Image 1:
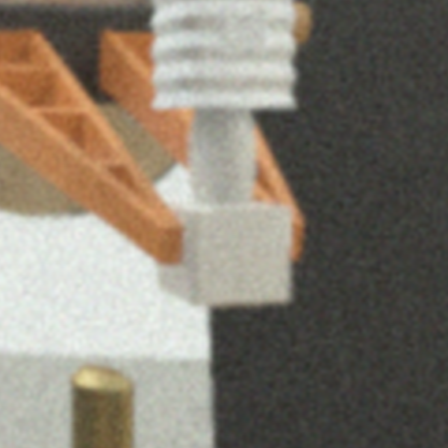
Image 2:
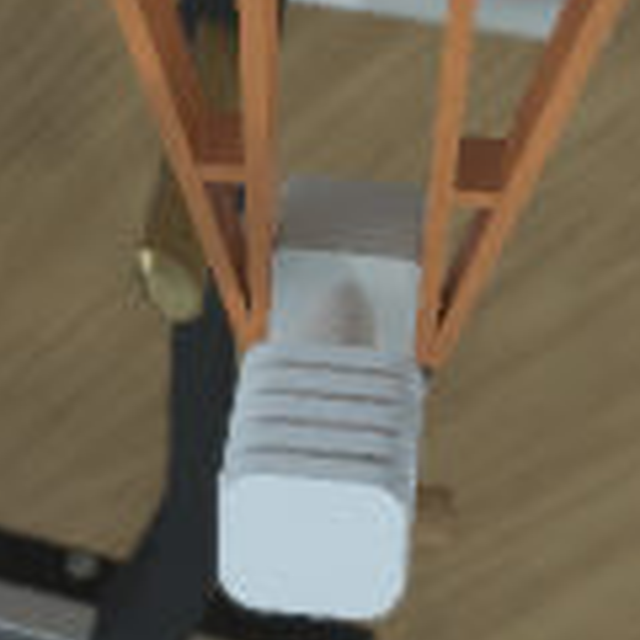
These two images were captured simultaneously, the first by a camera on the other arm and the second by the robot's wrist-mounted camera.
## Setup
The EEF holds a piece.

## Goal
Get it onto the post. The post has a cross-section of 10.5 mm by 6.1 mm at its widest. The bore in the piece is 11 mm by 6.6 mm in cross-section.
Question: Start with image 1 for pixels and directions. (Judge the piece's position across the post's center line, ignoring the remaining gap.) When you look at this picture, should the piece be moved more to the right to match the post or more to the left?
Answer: left

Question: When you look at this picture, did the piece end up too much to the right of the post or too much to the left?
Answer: right

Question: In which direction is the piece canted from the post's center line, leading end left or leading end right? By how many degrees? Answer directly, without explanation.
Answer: right, 1.0 degrees

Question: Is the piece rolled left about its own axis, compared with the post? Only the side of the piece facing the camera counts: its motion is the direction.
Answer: yes

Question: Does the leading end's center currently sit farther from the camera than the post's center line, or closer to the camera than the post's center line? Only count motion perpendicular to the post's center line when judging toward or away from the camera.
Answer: farther

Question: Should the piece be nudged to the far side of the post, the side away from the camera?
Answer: No

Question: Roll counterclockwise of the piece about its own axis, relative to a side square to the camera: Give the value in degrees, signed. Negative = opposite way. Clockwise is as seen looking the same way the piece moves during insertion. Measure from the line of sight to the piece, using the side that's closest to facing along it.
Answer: 18.8

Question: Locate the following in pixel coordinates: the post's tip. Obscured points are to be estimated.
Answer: (101, 369)

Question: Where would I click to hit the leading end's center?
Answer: (220, 295)

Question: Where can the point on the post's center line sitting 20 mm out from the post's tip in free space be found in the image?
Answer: (100, 211)

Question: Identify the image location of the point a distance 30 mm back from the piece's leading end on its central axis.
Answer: (221, 74)

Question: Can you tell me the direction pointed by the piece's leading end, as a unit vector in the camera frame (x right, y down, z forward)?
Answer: [0.01, 0.97, 0.24]

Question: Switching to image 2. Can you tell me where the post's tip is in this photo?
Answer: (165, 295)

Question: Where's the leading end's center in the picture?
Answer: (353, 253)

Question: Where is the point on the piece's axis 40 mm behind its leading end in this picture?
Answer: (314, 530)

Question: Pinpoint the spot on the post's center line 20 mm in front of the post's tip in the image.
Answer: (135, 422)

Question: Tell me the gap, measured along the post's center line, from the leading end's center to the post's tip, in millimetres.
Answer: 6 mm

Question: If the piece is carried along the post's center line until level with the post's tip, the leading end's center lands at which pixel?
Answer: (357, 216)

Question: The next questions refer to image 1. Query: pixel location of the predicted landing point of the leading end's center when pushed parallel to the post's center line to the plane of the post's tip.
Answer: (219, 338)
